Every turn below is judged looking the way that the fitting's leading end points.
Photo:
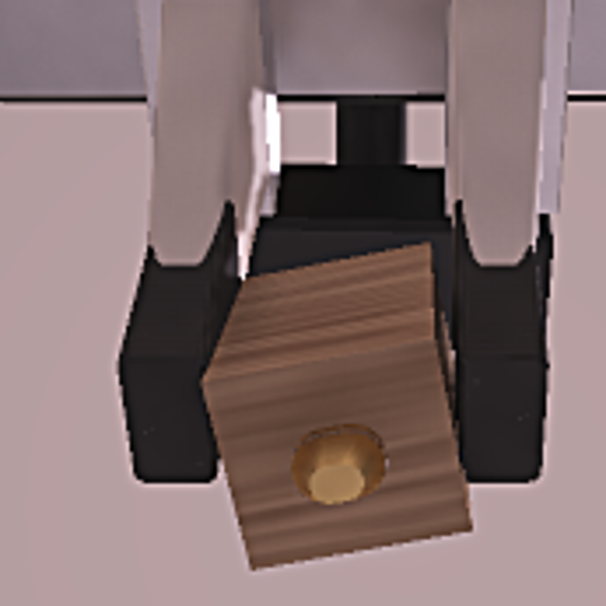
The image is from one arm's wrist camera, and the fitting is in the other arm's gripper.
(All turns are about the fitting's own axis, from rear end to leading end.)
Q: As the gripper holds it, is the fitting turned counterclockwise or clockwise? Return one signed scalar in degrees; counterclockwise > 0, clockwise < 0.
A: -11.1

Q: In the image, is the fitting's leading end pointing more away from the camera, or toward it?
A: toward
